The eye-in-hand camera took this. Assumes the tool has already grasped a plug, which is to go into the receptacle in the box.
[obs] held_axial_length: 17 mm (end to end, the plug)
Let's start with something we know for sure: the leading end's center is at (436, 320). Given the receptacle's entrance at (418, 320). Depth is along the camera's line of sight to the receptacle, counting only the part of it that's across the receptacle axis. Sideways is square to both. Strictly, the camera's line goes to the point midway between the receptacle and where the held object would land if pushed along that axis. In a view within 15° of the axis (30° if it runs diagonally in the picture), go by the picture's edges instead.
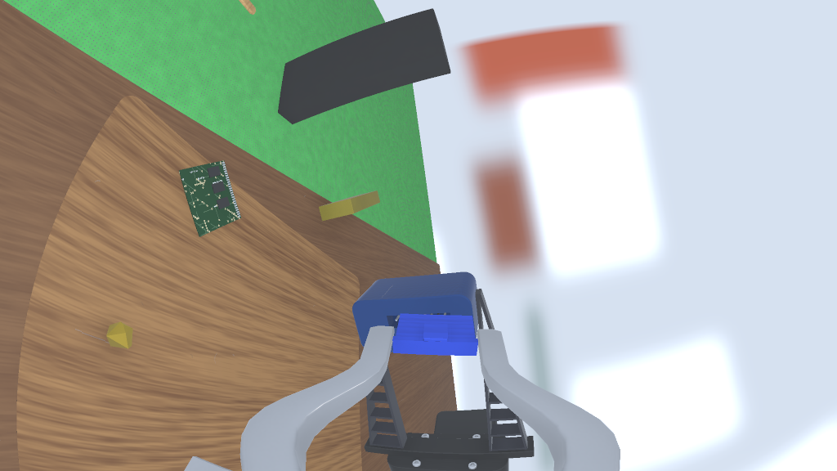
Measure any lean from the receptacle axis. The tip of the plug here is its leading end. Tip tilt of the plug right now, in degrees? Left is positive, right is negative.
+10.9°

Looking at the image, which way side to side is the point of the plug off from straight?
Left

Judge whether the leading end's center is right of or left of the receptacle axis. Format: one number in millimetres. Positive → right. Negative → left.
6.3

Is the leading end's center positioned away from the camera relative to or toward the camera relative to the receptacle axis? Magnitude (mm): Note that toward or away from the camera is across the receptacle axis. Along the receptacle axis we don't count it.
9.5 mm toward

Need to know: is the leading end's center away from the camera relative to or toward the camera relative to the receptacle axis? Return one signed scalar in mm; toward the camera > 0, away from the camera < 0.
9.5

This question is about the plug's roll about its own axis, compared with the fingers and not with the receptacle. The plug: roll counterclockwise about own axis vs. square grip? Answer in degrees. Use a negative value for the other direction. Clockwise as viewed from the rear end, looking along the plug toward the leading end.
0.0

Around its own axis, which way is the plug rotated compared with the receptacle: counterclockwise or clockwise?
Clockwise

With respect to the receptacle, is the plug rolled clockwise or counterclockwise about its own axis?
Clockwise
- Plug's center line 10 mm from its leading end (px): (435, 336)
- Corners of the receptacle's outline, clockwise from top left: (386, 315), (450, 312), (452, 325), (389, 328)
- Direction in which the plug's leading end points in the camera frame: [0.06, -0.35, 0.93]
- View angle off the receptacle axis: 31.3°
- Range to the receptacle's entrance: 13.7 cm
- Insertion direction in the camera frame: [0.22, -0.24, 0.95]
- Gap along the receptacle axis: 10.2 mm
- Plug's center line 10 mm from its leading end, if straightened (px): (431, 333)
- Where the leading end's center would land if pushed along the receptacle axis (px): (440, 308)
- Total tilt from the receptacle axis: 11.4°
